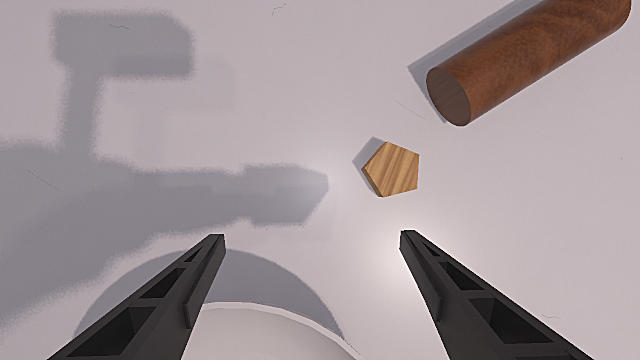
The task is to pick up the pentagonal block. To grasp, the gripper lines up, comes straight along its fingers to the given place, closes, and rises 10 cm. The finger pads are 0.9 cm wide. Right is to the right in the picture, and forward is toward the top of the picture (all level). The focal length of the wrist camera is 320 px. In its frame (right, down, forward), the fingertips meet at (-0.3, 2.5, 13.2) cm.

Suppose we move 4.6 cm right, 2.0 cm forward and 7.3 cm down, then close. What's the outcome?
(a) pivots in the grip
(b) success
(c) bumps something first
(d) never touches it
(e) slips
b

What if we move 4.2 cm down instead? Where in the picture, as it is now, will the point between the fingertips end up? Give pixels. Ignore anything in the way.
(312, 228)

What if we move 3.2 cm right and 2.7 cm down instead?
(376, 231)

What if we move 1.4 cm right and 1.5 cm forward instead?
(346, 205)

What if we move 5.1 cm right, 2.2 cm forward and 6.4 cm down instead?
(395, 188)

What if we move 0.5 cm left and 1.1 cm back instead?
(301, 268)

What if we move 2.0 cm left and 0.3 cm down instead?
(264, 240)

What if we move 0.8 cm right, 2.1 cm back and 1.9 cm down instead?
(329, 279)

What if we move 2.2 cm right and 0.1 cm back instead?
(366, 244)
